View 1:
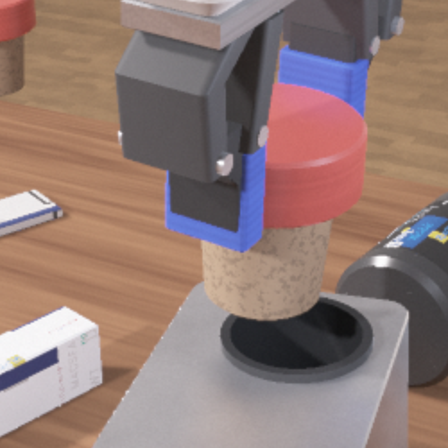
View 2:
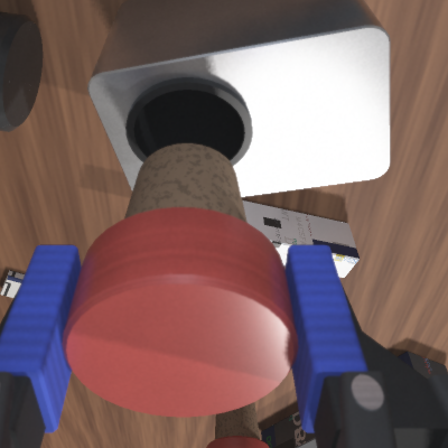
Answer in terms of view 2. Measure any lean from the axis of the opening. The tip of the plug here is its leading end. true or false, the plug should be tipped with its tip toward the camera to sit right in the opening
true
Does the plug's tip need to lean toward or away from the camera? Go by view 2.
It needs to lean toward the camera.
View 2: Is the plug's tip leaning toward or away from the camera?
It's leaning away from the camera.
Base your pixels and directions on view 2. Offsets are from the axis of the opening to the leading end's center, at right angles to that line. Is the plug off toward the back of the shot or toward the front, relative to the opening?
Toward the back
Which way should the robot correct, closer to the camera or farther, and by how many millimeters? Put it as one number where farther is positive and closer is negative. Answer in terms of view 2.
-9 mm
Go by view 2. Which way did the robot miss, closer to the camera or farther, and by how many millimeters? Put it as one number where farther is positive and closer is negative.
+9 mm
